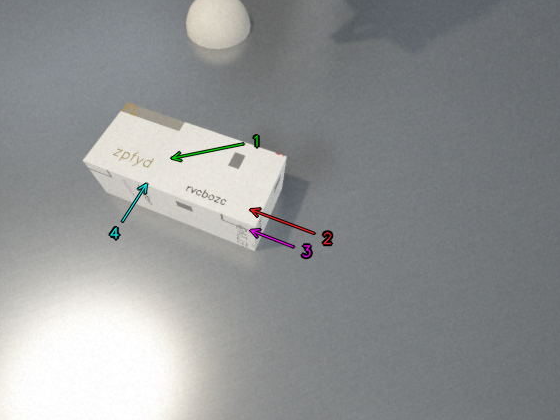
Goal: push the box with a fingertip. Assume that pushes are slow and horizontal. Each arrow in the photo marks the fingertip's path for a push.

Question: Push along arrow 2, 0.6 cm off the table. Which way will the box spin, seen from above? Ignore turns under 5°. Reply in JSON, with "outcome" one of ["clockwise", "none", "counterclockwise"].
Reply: {"outcome": "none"}
